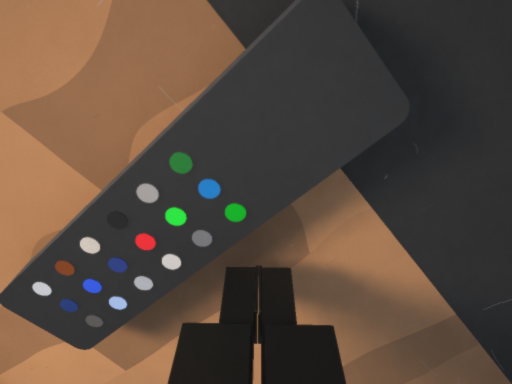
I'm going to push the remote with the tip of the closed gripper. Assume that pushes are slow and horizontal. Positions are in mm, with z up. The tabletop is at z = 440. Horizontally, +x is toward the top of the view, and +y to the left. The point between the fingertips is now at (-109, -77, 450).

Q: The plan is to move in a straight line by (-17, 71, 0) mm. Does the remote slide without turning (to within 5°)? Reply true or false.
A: false

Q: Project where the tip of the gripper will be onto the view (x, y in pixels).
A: (93, 308)

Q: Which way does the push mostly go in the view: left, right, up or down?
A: left
